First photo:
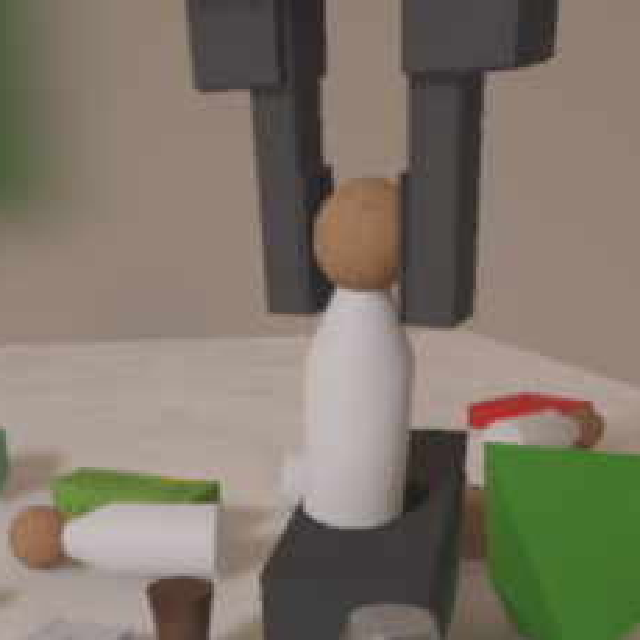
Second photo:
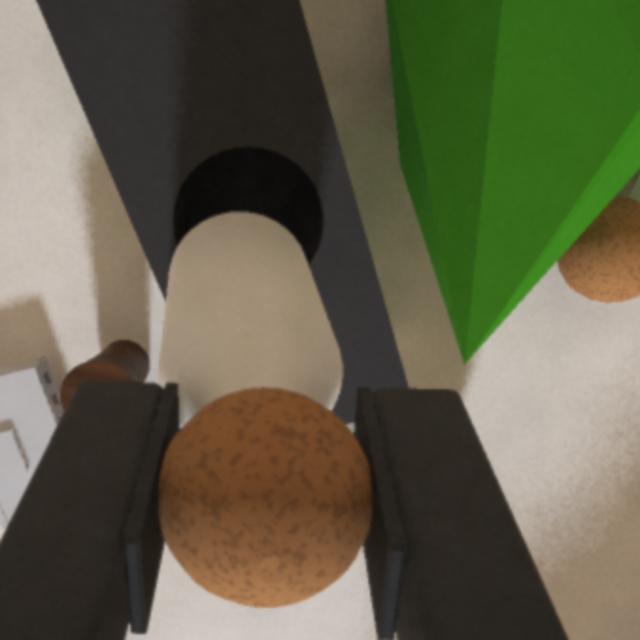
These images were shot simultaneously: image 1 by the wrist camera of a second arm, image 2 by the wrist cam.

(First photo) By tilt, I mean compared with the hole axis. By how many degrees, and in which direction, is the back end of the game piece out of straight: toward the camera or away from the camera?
2°, toward the camera
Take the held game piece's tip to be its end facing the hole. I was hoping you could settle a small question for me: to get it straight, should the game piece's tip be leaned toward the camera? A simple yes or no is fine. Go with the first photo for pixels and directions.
Yes
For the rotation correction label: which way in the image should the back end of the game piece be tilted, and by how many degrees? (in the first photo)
Left, 3°
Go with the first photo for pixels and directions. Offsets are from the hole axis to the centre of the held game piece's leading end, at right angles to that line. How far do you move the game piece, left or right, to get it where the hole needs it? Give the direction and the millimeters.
6.4 mm right
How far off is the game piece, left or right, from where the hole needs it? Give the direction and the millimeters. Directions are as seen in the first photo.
6.4 mm left
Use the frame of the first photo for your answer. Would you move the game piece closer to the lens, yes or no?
No
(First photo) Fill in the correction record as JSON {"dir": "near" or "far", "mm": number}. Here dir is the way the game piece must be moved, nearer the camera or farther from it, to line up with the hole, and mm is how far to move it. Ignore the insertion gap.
{"dir": "far", "mm": 7.9}
